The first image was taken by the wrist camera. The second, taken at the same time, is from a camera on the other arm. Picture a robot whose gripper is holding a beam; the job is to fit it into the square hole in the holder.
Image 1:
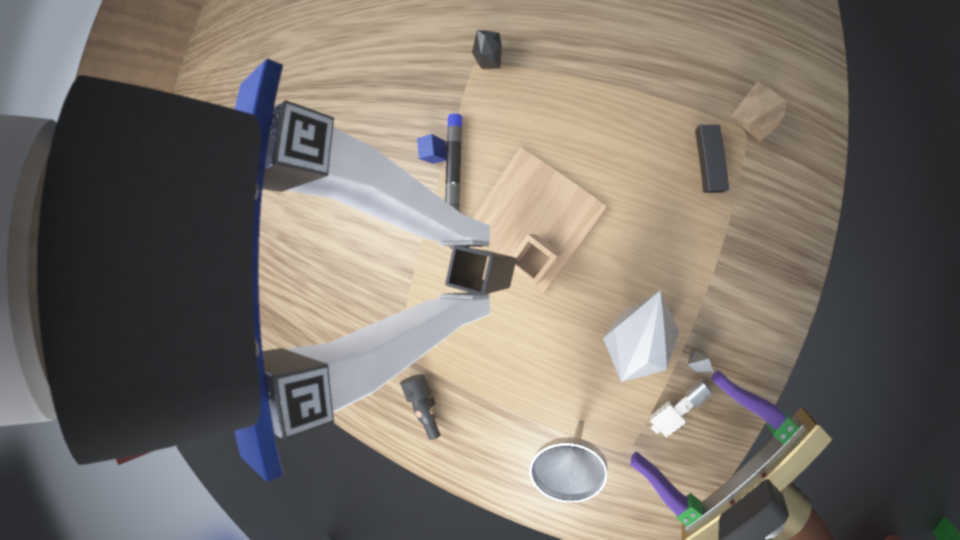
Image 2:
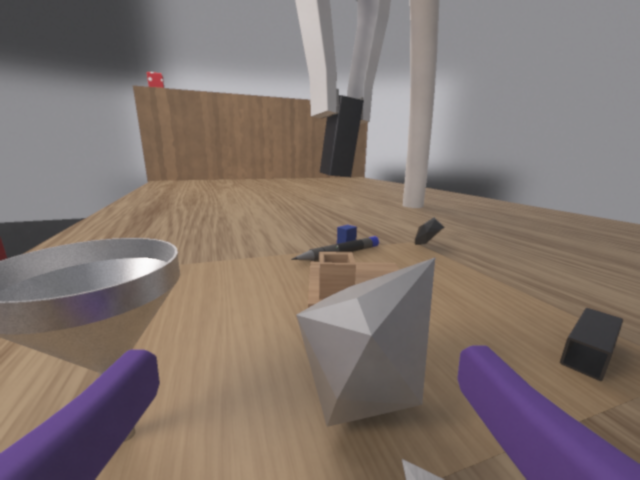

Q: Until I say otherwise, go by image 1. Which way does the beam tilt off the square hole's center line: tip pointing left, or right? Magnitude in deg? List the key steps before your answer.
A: Tip at [498, 269]
50 mm back along its center line: [472, 270]
If it were straight, that would be at [465, 279]
The difference has a component of 7.3 px right
At about 1.89 px/mm, that's 7.3 / 1.89 = 3.9 mm
Its tail end leans asin(3.9 / 50) = 4° that way, so its tip points left
Answer: left, 4°
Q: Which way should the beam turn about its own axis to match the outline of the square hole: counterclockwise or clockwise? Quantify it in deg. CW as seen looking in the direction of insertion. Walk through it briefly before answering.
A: Across its tip, its midline runs from [494, 285] to [501, 253]
Matched to the square hole, that would run from [488, 282] to [507, 256]
So it's rolled about 24° counterclockwise
Answer: clockwise, 24°
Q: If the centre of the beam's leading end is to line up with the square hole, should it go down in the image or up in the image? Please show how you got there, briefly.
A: Tip at [498, 269], square hole at [531, 259]
Gap along the axis ≈ 70.1 mm
Pushed straight in, it lands at [525, 261]
Its miss has a component of 1.6 px down in the image
Scale that way ≈ 1.23 px/mm
Offset = 1.6 / 1.23 = 1.3 mm
Answer: up
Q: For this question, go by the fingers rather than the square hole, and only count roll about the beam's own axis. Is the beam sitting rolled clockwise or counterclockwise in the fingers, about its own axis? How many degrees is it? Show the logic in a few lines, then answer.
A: Across its tip, its midline runs from [494, 285] to [501, 253]
Square in the fingers, that would run from [498, 285] to [498, 253]
So it's rolled about 14° clockwise
Answer: clockwise, 14°
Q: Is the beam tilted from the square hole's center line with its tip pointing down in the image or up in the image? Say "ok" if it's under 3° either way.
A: down
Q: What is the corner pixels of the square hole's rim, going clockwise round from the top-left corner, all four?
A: [528, 241], [549, 257], [533, 278], [513, 262]
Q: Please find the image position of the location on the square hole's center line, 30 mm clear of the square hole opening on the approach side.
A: [521, 262]
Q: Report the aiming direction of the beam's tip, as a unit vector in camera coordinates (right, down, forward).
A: [0.30, -0.01, 0.95]
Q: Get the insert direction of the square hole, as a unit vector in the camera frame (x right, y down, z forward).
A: [0.37, -0.10, 0.92]
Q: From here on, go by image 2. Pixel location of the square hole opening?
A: [336, 257]
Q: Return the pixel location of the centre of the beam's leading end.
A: [335, 175]
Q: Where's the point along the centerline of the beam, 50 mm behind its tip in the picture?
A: [345, 108]
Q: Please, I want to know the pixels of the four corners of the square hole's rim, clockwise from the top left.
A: [324, 253], [348, 253], [350, 262], [324, 262]
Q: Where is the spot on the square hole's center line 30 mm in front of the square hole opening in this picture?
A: [338, 224]
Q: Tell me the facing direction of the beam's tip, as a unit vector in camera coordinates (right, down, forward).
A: [-0.13, 0.95, 0.30]
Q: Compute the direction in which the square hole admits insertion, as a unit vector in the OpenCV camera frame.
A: [-0.01, 0.96, 0.29]
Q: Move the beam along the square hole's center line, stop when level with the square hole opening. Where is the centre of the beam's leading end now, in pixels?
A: [332, 256]
